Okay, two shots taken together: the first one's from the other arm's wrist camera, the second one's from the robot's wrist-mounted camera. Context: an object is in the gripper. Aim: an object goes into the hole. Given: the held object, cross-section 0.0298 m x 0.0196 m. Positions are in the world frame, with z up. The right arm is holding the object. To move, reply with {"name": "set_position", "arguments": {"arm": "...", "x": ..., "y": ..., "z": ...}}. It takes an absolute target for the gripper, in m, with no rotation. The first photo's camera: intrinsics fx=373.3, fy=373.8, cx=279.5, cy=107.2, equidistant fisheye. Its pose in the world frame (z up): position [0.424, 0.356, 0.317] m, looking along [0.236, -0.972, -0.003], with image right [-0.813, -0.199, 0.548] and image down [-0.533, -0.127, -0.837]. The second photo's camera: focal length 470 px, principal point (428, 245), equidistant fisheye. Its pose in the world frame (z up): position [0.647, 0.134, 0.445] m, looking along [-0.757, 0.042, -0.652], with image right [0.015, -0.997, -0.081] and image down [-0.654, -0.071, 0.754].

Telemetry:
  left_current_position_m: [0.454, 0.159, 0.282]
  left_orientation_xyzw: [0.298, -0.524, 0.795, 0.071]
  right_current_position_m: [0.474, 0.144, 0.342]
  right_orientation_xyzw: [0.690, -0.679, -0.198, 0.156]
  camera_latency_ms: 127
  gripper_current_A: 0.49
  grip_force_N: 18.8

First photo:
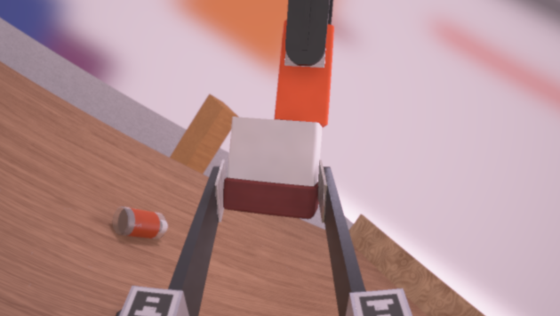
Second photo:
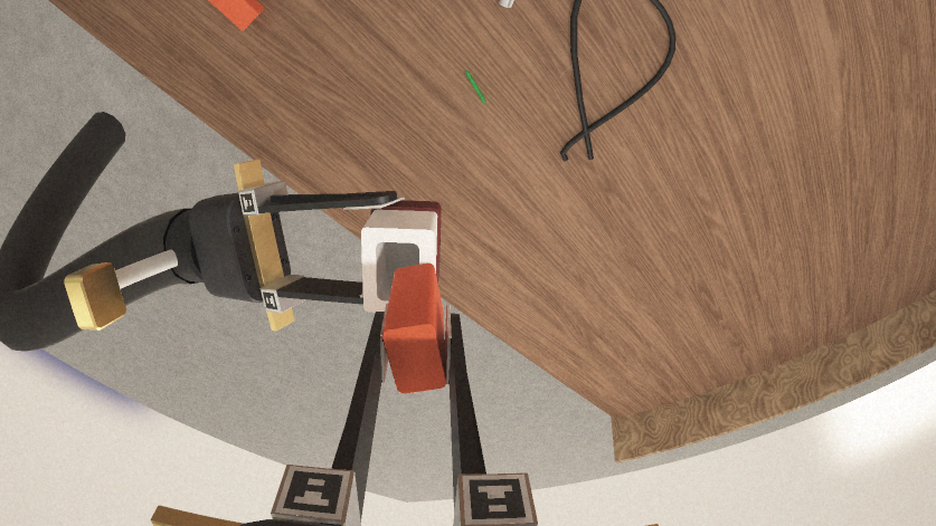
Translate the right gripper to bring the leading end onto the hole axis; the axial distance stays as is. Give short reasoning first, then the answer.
Now at [0.474, 0.144, 0.342]
Move by [0.008, 0.011, -0.005]
x: 0.474 + 0.008 = 0.482
y: 0.144 + 0.011 = 0.155
z: 0.342 - 0.005 = 0.337
So: {"name": "set_position", "arguments": {"arm": "right", "x": 0.482, "y": 0.155, "z": 0.337}}
